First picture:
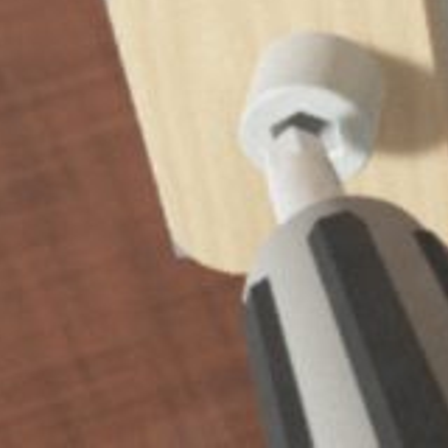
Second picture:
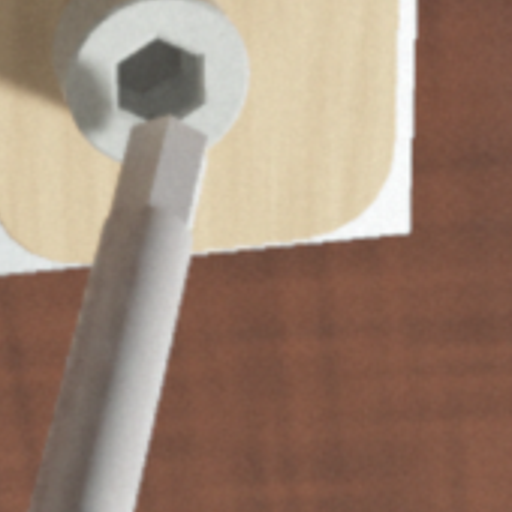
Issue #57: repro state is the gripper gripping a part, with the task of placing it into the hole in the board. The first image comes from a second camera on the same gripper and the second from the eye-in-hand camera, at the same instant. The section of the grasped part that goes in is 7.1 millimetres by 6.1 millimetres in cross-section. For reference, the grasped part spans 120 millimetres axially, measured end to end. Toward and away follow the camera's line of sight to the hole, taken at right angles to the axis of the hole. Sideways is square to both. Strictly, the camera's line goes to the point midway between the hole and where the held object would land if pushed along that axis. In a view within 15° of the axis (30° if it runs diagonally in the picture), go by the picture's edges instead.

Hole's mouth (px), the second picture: (158, 83)

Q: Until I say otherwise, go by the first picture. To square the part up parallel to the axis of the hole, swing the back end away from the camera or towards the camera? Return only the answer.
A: Away

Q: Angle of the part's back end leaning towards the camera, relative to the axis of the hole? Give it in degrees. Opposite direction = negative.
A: 31.2
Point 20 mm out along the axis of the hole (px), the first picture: (272, 279)
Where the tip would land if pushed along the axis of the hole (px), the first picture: (303, 120)
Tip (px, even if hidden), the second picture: (169, 141)
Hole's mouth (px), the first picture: (306, 140)

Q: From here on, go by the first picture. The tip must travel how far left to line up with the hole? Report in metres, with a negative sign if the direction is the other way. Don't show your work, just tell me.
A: -0.0008

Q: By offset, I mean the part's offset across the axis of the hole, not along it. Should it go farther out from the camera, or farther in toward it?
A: Farther out from the camera, 2.8 mm.

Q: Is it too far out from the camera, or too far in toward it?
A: Too far in toward the camera, 2.8 mm.
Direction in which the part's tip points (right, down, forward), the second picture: [0.26, -0.80, 0.55]
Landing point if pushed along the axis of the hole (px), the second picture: (157, 117)
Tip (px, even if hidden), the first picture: (294, 158)
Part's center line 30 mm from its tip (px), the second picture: (96, 443)
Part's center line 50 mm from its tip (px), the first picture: (357, 325)
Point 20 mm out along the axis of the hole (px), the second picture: (204, 172)

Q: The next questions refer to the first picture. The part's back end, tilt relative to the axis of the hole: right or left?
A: Right

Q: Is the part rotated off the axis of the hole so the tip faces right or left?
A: Left
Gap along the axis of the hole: 0.0058 m
